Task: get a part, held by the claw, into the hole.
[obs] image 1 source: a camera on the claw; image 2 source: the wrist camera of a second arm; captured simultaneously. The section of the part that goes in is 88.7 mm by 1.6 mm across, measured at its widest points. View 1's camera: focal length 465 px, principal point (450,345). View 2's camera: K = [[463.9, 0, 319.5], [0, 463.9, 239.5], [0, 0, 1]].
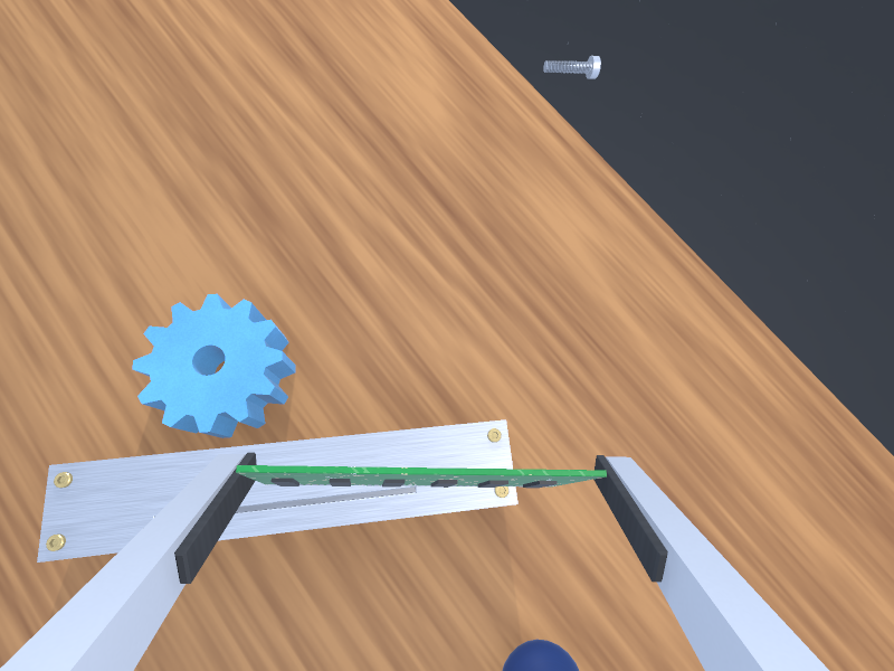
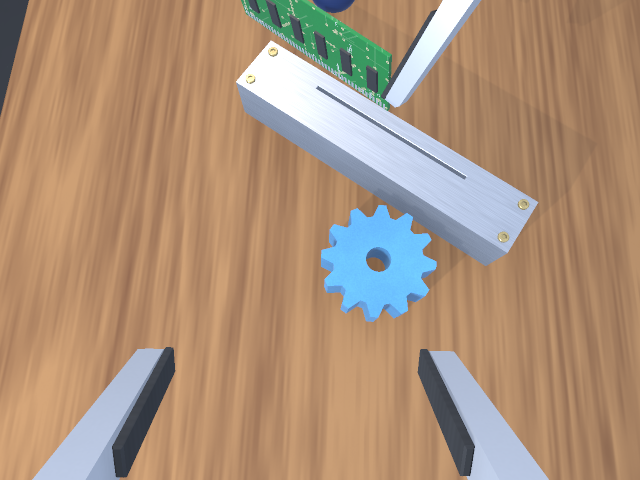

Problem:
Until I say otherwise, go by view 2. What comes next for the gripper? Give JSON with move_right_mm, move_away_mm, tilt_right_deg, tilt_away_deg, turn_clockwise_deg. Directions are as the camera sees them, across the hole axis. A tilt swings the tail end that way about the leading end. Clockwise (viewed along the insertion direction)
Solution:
{"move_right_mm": 40.5, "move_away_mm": -18.7, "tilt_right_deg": 7, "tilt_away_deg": 0, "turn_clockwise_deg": -6}
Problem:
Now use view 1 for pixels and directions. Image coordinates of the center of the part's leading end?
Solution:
(416,483)
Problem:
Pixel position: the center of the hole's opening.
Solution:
(288,504)
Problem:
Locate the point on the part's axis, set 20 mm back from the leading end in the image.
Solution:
(424,477)
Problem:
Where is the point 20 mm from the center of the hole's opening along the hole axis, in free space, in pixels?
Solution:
(272,506)
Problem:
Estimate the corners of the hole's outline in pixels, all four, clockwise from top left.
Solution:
(159,515), (410,487), (410,493), (159,522)
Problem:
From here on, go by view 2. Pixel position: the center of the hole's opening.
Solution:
(389,131)
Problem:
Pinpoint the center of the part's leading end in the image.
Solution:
(314,59)
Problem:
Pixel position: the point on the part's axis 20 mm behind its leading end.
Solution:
(307,29)
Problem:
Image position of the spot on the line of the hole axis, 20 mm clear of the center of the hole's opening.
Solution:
(395,110)
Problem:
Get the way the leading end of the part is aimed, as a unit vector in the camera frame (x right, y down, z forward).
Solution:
[0.12, 0.27, 0.96]
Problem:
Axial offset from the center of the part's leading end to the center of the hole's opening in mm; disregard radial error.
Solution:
25.2 mm
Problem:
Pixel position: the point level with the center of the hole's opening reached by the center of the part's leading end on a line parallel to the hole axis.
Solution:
(314,90)
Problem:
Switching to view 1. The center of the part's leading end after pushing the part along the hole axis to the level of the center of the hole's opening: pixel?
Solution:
(415,483)
